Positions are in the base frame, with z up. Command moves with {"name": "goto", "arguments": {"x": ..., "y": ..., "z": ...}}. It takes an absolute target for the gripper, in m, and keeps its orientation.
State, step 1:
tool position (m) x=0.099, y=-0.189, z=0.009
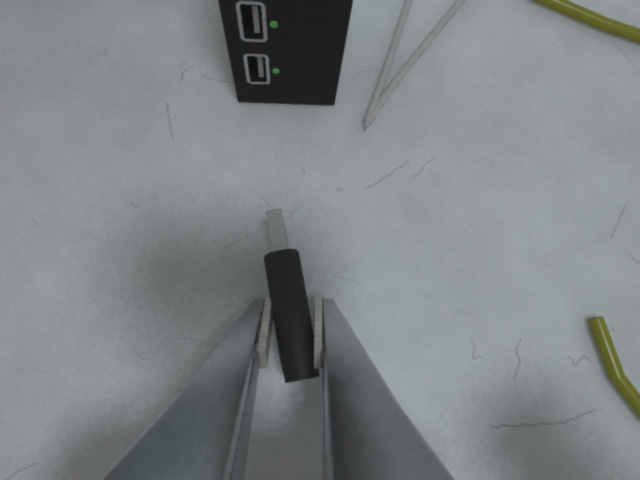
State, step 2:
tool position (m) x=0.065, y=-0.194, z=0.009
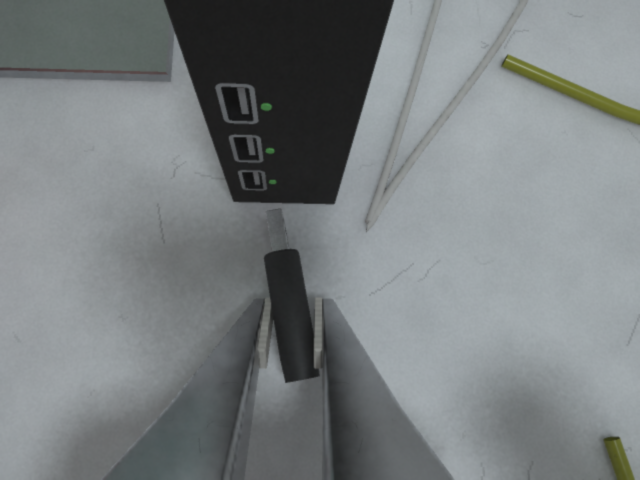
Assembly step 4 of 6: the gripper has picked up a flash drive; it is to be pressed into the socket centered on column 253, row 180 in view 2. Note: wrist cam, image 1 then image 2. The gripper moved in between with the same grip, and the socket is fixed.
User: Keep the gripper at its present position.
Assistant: {"name": "goto", "arguments": {"x": 0.065, "y": -0.194, "z": 0.009}}

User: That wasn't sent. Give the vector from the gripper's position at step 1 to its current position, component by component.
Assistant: x=-0.034, y=-0.005, z=0.000
